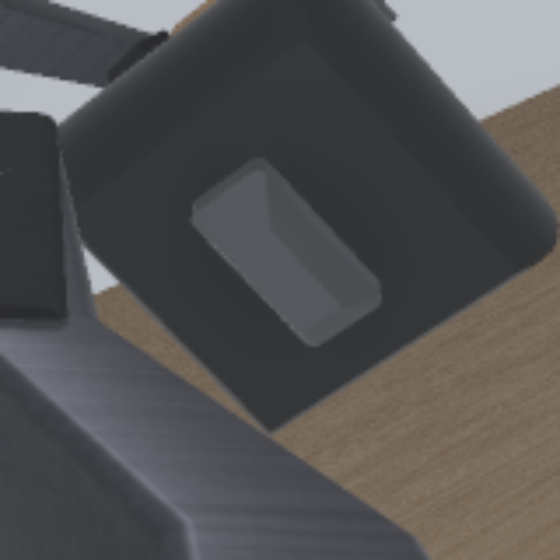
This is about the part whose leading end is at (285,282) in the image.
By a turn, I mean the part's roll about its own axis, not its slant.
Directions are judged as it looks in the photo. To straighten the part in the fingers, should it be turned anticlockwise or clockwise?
Anticlockwise
